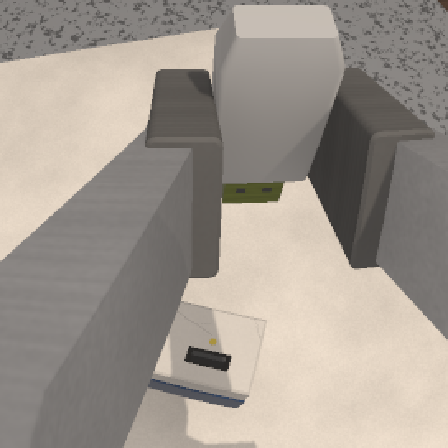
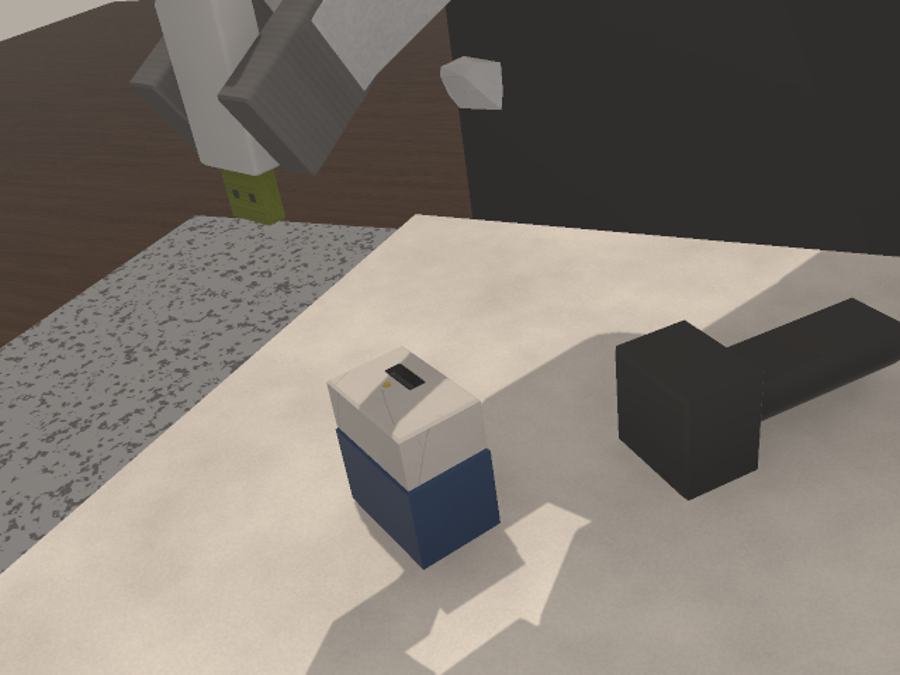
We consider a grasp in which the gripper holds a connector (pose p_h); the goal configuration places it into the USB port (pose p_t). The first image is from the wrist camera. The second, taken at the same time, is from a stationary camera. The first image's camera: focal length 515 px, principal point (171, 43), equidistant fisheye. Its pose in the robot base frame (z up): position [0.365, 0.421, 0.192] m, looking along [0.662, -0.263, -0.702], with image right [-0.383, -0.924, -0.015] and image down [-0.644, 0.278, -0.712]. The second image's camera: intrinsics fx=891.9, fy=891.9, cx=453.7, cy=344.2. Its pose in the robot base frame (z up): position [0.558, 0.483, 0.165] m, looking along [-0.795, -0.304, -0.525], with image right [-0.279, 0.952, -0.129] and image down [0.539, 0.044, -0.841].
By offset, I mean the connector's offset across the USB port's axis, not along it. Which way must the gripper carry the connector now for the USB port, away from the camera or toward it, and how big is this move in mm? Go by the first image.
Toward the camera, 26.3 mm.
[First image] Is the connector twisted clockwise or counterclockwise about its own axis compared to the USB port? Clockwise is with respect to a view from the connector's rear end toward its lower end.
Counterclockwise
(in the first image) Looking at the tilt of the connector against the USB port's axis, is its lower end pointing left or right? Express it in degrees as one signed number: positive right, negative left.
0
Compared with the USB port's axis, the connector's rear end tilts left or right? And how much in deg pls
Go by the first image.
0 degrees
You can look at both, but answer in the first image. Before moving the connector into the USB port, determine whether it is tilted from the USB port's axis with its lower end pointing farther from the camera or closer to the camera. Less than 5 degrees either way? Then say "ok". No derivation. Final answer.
ok
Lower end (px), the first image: (249, 194)
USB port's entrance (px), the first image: (208, 358)
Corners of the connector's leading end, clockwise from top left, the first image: (221, 185), (276, 184), (278, 202), (222, 204)
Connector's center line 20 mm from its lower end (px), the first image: (261, 141)
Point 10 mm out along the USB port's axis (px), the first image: (210, 352)
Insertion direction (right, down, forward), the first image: [0.01, 0.71, 0.70]
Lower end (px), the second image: (259, 217)
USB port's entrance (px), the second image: (404, 376)
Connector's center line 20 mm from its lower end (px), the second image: (234, 124)
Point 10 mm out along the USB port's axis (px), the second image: (398, 343)
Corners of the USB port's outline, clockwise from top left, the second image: (383, 370), (400, 363), (426, 382), (409, 390)
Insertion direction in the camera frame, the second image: [0.13, 0.84, 0.52]
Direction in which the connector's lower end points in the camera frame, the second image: [0.13, 0.84, 0.52]
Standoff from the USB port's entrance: 53.4 mm
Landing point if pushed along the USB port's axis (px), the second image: (313, 421)
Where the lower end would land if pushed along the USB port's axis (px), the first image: (229, 277)
